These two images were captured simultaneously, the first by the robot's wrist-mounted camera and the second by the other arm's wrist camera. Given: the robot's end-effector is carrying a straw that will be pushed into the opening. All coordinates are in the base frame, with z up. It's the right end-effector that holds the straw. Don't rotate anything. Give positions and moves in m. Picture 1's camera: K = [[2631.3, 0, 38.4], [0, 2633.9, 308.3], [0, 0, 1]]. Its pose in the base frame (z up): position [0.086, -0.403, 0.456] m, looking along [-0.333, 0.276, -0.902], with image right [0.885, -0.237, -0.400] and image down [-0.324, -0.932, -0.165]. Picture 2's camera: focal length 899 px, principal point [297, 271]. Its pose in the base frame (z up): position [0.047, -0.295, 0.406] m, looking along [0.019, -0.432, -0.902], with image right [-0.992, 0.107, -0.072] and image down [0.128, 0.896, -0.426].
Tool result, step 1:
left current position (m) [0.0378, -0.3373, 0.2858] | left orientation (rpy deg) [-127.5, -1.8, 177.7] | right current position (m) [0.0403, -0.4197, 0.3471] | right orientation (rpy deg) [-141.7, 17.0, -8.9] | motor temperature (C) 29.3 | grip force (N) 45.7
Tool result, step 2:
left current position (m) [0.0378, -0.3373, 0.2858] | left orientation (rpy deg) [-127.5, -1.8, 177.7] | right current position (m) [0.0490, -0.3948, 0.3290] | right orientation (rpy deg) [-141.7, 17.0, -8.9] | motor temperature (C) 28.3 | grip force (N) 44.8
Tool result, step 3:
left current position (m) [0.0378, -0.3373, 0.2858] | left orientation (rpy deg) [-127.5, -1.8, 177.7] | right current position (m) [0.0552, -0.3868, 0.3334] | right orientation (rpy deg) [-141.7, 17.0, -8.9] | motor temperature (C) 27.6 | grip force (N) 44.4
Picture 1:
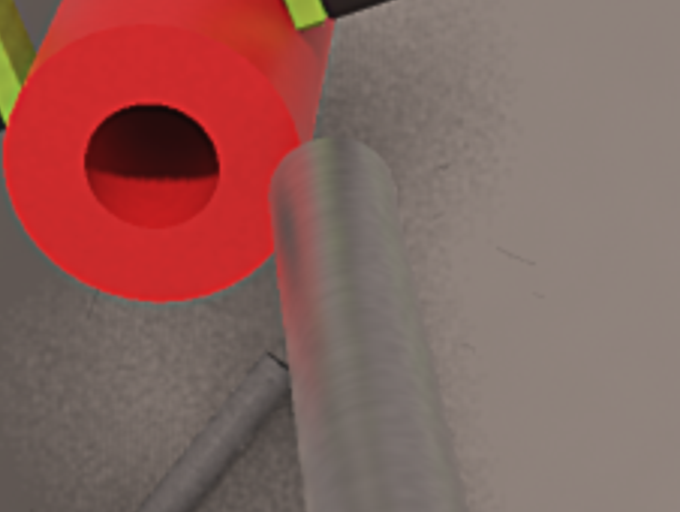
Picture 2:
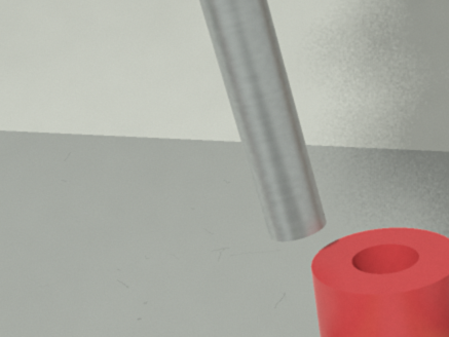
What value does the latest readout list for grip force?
44.4 N
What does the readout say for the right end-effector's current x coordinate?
0.0552 m
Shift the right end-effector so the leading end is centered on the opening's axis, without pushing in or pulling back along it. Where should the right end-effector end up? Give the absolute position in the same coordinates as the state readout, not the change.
[0.0440, -0.3830, 0.3364]
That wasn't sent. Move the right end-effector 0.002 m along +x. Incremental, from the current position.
[0.0020, 0.0000, 0.0000]
